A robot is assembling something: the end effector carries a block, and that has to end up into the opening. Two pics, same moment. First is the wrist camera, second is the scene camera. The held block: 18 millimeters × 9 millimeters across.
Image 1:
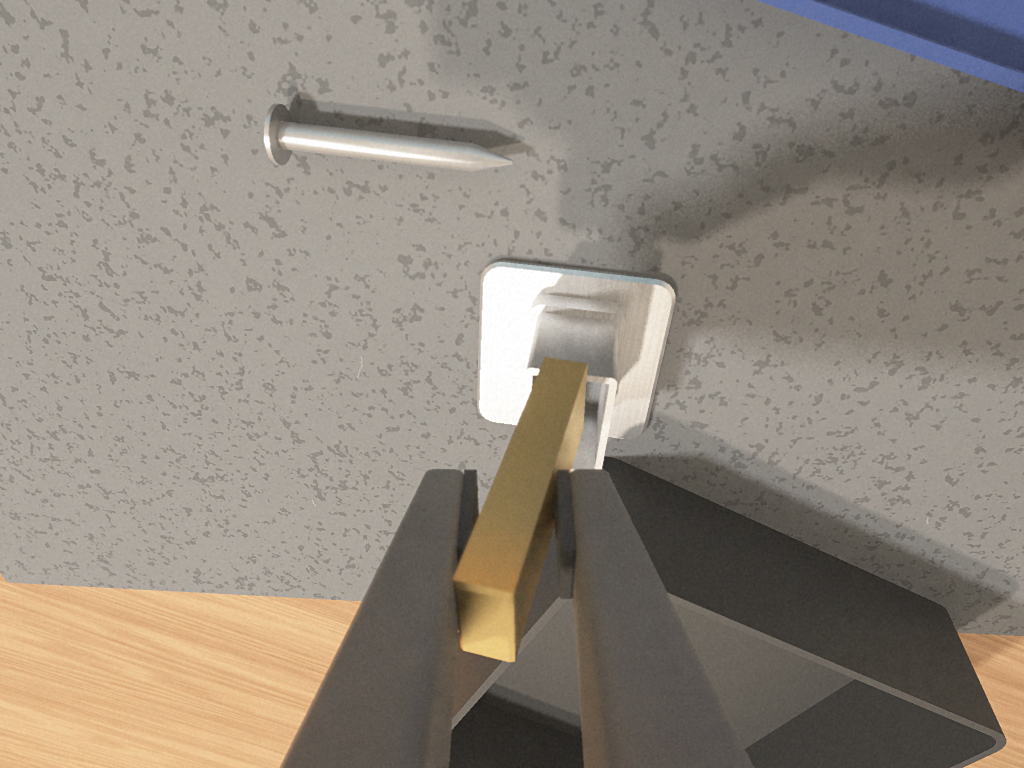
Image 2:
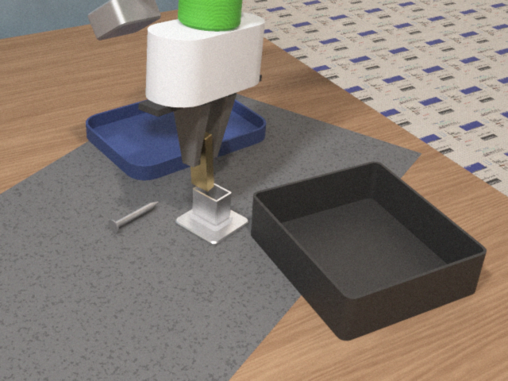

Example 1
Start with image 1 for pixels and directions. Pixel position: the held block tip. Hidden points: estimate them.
[565, 391]

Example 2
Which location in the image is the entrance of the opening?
[564, 425]

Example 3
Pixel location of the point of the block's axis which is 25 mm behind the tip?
[537, 473]

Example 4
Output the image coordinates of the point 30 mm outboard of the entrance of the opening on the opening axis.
[553, 525]

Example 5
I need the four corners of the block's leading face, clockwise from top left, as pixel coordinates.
[548, 358], [584, 363], [580, 423], [547, 418]

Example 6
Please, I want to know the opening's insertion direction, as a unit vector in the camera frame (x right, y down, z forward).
[0.13, -0.58, 0.80]

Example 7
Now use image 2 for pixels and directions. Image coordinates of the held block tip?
[202, 185]

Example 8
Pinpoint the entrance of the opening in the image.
[211, 190]

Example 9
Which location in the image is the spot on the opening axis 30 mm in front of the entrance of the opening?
[212, 161]

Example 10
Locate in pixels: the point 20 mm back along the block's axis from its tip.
[201, 167]

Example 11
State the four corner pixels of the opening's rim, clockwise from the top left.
[194, 188], [207, 181], [229, 192], [216, 200]

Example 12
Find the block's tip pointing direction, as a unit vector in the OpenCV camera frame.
[-0.01, 0.75, 0.67]

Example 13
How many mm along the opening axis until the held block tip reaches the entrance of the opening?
1.1 mm

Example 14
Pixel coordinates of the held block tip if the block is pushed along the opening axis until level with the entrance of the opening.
[202, 186]

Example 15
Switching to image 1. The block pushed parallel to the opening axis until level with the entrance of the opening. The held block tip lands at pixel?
[565, 389]

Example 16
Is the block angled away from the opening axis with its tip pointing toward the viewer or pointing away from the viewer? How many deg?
3° toward

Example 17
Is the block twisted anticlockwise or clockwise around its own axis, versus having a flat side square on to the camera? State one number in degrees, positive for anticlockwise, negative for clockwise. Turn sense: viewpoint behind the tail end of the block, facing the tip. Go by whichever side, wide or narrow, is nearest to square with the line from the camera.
+13

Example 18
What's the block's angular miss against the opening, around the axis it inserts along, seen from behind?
4 degrees counterclockwise

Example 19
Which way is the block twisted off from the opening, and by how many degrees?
Counterclockwise, 4°

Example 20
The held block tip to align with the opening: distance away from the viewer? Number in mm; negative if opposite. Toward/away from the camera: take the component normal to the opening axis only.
+10.1

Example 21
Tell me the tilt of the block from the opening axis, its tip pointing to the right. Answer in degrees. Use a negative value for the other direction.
+8
